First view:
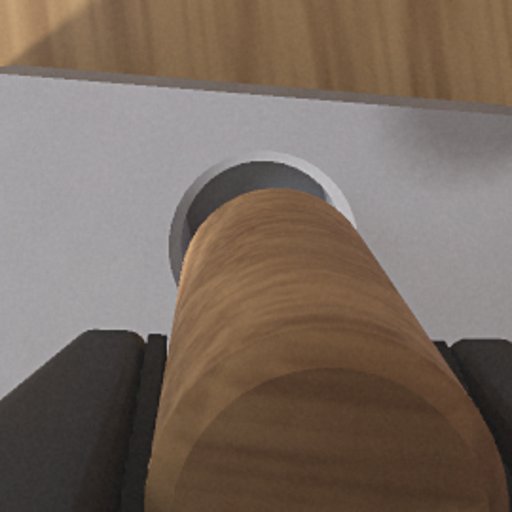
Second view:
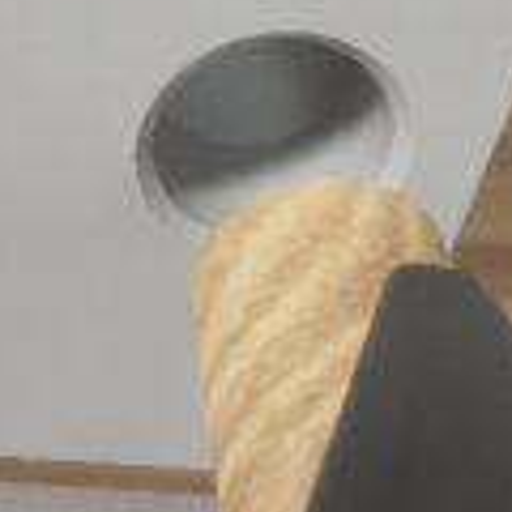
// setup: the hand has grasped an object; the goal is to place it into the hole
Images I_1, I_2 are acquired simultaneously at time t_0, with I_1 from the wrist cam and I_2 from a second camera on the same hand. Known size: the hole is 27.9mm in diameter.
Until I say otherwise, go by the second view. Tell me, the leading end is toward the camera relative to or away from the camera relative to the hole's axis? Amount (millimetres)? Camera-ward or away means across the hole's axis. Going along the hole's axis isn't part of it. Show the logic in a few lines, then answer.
The second view: leading end at x=316, y=272, hole at x=276, y=154
The first view: leading end at x=276, y=280, hole at x=263, y=246
Let g be the gap along the axis, d the offset away from the second view's camera, and s the offset to the right in the second view
s ≈ 1.1 mm
In the second view it looks 12.6 mm out along the axis: 0.59 g + 0.81 d = 12.6
In the first view it looks 0.8 mm across the axis (right is positive): 0.98 d - 0.18 s = 0.8
Solving: g = 20.0 mm, d = 1.0 mm
Answer: Away, 1.0 mm
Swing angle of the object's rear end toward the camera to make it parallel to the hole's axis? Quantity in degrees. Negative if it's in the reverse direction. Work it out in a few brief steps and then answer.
If it were straight, the object would be seen about 42° from end-on
It's seen about 42° from end-on
Its rear end leans 42 - 42 = 0°
Answer: 0
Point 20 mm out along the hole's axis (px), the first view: x=272, y=290
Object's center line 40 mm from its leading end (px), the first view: x=313, y=453
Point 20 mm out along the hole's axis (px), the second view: x=304, y=267
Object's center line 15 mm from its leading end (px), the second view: x=343, y=375
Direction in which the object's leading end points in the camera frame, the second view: [-0.19, -0.68, 0.70]
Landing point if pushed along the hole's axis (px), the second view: x=287, y=158
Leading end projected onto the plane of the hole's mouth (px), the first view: x=266, y=238
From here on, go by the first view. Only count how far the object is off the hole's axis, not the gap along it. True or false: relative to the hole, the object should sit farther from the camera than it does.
True
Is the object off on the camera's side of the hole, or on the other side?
the camera's side
